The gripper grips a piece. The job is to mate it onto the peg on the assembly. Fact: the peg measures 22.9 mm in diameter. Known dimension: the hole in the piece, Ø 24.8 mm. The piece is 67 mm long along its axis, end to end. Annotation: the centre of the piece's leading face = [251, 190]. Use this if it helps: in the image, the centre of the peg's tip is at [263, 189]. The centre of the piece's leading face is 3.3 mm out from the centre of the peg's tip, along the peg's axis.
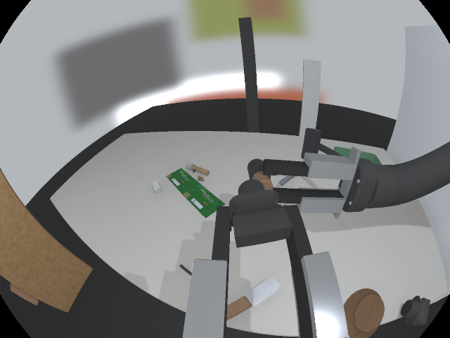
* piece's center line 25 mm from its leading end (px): [255, 204]
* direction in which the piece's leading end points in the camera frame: [-0.03, -0.47, 0.88]
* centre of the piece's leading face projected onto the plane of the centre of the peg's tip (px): [250, 188]
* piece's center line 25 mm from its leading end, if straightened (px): [253, 203]
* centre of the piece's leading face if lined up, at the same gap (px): [264, 190]
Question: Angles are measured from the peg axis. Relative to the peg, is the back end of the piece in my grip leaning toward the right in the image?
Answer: Yes
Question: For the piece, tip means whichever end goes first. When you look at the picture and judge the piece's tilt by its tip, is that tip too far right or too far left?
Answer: The tip is too far left.
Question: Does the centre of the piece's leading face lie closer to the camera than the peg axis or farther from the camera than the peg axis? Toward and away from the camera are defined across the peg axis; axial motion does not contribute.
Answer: closer
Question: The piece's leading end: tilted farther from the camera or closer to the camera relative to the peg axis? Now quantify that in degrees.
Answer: 6° closer
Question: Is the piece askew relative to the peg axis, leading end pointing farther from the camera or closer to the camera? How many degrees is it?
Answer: 6° closer
